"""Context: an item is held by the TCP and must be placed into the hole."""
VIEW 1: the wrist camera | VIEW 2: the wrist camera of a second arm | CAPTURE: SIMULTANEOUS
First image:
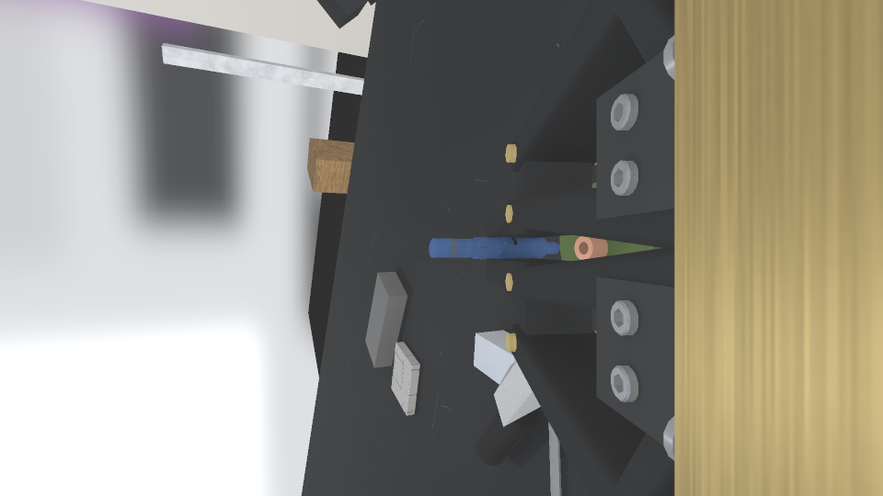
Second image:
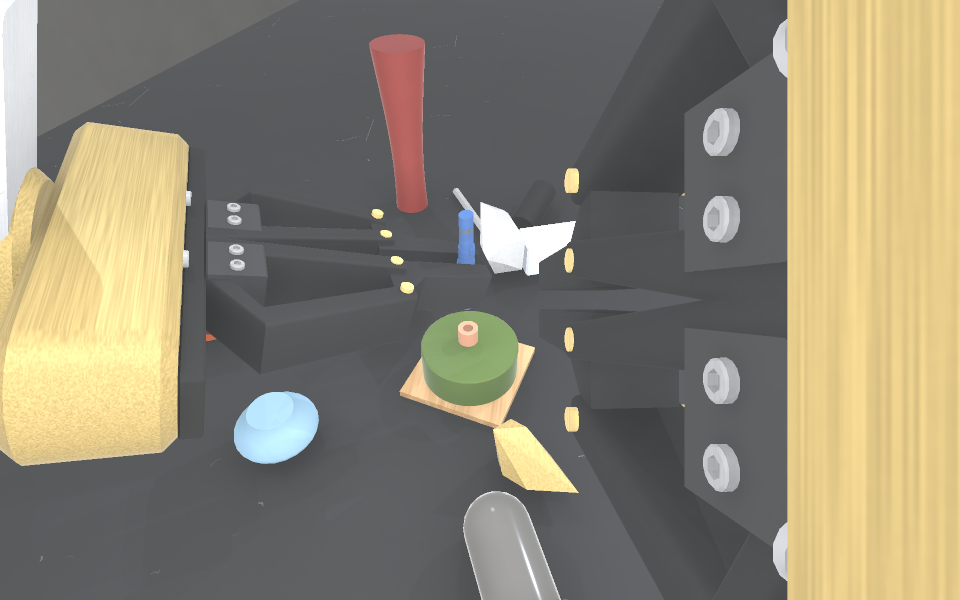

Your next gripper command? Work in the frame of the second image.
It's lined up and straight, so guide it straight in.
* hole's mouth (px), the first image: (583, 248)
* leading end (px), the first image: (555, 248)
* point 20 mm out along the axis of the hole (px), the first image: (540, 248)
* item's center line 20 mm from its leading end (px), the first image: (508, 248)
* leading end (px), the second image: (467, 306)
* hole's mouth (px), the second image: (468, 327)
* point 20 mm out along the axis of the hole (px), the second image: (467, 295)
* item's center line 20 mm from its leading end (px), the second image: (466, 271)
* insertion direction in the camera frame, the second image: [0.00, 0.73, 0.68]
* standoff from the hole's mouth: 13.2 mm
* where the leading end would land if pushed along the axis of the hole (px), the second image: (467, 328)
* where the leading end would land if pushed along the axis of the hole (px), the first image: (583, 248)
